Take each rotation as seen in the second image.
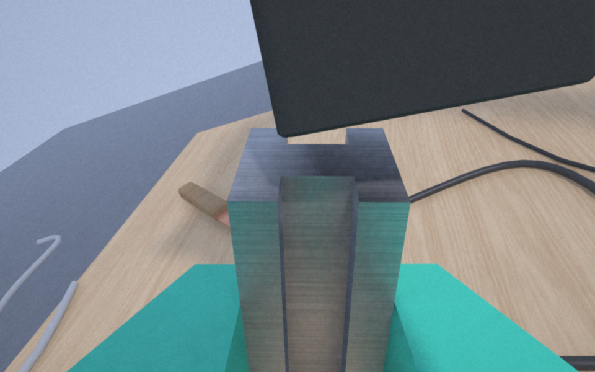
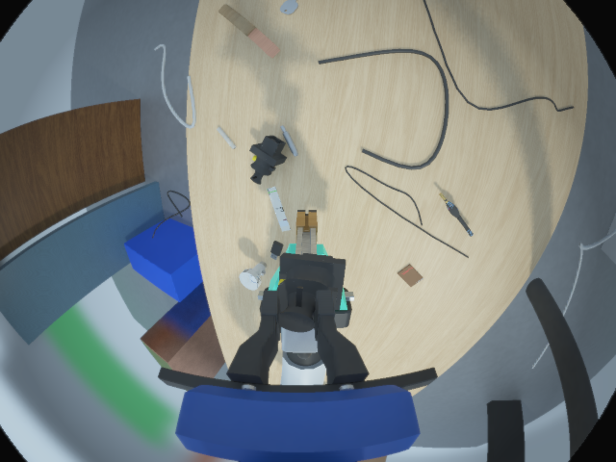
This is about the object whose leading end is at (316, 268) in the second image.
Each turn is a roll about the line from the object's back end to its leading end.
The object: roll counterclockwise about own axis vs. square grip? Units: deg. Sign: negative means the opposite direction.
-2.3
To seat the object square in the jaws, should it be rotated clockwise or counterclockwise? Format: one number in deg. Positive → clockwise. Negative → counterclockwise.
-2.3
